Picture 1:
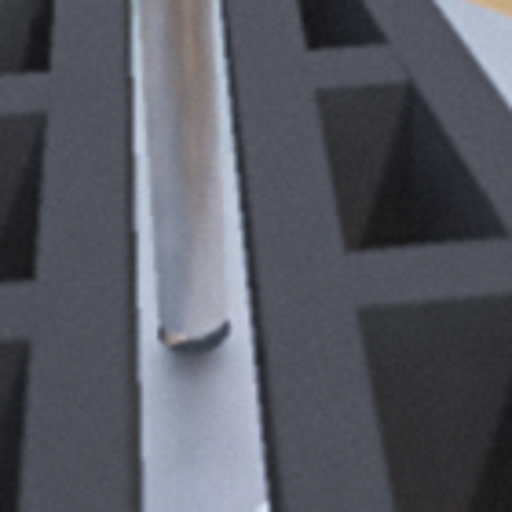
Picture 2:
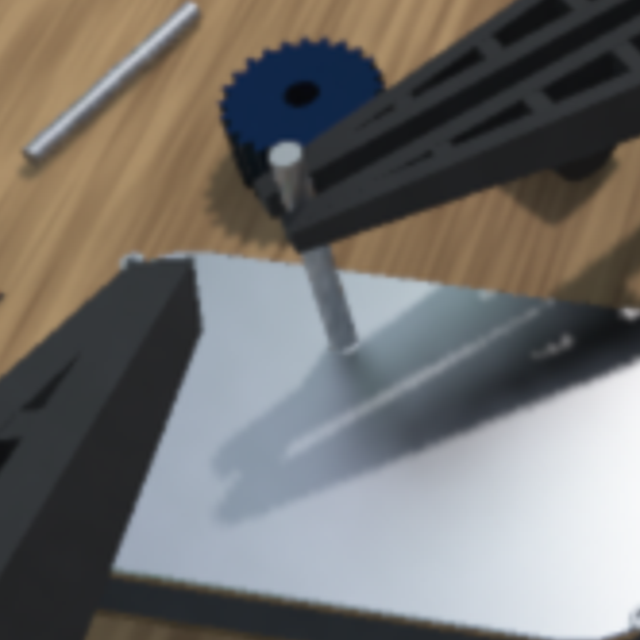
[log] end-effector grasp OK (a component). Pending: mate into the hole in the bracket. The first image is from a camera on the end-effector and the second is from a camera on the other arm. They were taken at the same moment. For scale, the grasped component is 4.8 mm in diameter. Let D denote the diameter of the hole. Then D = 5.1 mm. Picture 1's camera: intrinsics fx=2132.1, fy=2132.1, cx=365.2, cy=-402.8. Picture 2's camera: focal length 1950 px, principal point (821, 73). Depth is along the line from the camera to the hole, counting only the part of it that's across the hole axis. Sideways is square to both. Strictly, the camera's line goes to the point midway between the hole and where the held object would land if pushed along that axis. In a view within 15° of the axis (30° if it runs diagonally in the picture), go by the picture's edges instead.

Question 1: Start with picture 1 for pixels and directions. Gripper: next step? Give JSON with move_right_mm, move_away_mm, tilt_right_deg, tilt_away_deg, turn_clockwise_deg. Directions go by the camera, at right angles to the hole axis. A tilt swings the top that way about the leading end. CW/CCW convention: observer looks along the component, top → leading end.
{"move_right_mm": 0.0, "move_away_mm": 0.1, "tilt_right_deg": 0, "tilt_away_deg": 0, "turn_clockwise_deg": 0}
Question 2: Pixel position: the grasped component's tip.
(193, 313)
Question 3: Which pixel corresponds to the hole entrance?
(194, 330)
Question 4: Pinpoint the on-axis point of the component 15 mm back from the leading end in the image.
(181, 116)
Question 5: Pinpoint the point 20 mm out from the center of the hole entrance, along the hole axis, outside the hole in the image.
(178, 67)
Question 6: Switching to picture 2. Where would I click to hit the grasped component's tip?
(342, 338)
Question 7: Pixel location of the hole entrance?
(344, 343)
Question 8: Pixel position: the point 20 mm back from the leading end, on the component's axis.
(320, 265)
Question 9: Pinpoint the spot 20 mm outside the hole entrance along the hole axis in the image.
(321, 270)
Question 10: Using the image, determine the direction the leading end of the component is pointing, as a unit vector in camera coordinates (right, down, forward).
[0.01, 0.70, 0.72]
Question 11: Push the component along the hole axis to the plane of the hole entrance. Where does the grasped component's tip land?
(344, 343)
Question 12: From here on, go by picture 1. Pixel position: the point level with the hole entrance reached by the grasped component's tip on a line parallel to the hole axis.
(194, 330)
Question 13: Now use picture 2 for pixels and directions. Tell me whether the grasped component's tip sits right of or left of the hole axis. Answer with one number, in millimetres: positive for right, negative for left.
0.1
